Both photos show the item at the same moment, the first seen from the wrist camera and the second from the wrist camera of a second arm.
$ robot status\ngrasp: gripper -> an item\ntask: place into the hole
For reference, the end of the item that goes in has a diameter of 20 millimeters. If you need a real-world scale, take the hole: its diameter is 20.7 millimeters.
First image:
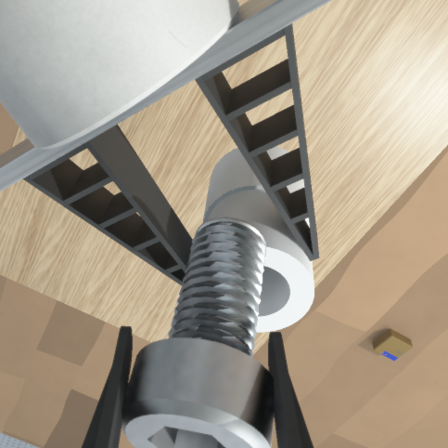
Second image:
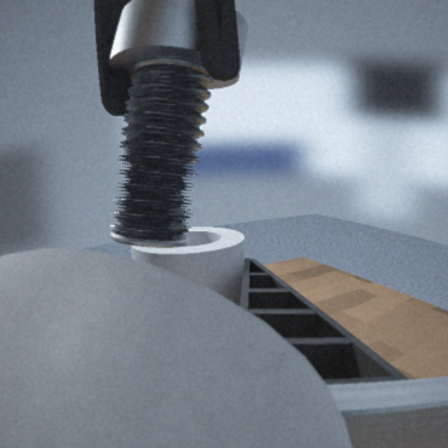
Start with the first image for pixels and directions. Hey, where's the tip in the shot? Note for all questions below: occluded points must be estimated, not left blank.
(230, 241)
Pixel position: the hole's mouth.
(254, 291)
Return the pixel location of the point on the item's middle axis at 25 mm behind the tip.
(215, 317)
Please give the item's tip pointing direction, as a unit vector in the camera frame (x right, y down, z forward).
[0.24, -0.70, 0.68]
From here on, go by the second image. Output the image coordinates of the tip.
(149, 240)
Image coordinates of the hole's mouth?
(187, 238)
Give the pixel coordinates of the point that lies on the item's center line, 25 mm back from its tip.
(162, 135)
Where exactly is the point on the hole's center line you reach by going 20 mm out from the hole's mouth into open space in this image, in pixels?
(184, 171)
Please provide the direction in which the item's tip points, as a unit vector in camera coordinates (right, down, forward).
[-0.15, 0.95, 0.27]
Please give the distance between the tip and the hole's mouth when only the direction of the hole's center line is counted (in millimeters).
5
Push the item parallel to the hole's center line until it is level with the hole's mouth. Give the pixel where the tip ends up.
(151, 260)
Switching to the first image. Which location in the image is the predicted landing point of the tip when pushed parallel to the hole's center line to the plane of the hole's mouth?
(231, 230)
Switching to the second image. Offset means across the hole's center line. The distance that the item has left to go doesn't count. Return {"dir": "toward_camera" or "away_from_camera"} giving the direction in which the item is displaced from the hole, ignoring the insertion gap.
{"dir": "toward_camera"}
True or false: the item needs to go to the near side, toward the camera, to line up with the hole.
False
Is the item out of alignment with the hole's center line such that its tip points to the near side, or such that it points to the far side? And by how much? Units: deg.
4 degrees to the near side
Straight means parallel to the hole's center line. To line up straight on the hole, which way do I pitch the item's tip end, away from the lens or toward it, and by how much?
Away from the lens, 4°
